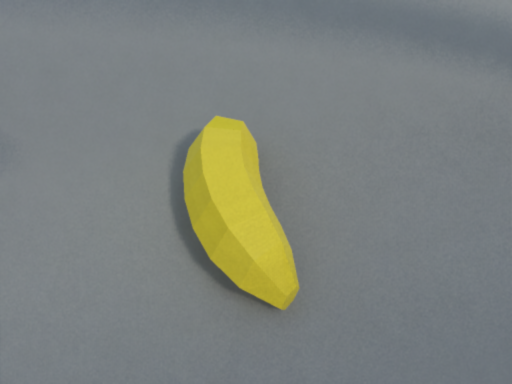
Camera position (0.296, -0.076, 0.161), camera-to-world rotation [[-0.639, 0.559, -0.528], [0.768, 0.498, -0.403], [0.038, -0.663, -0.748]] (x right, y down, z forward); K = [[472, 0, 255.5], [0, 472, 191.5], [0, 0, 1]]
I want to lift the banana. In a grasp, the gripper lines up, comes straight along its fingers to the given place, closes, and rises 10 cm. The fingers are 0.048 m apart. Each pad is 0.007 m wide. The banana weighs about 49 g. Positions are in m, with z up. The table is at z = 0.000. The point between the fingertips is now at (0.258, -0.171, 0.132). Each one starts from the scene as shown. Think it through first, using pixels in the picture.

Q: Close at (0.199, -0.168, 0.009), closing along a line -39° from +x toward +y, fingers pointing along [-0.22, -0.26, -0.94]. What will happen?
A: Open fingertips: (166, 199) and (277, 186)
Their height above the table: 0.009 m
Way in: clear.
The fingers overlap it by 0.022 m from their tips.
Width at the pads: 0.032 m
Once gripped, the pads press on it head-on.
Weight: about 49 g
Center of mass: (232, 193)
The pads can hold that.
Answer: It's held firmly, and lifts cleanly.

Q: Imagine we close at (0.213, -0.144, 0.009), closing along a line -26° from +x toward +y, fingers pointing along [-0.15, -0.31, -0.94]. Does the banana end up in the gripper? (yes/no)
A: Open fingertips: (184, 265) and (297, 225)
Their height above the table: 0.009 m
Way in: clear.
The fingers overlap it by 0.018 m from their tips.
Width at the pads: 0.031 m
Once gripped, the pads press on it head-on.
Weight: about 49 g
Center of mass: (232, 193)
The pads can hold that.
Answer: yes
